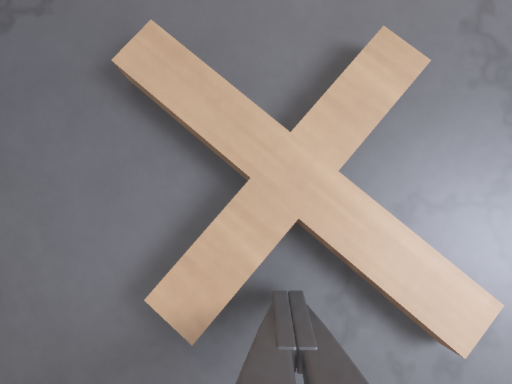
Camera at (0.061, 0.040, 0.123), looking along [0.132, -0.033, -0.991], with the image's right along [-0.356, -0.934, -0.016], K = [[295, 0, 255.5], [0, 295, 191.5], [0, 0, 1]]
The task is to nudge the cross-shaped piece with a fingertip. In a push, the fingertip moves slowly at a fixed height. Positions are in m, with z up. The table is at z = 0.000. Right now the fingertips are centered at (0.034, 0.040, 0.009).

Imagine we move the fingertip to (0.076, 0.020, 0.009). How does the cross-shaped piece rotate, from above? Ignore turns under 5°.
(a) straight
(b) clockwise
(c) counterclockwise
a
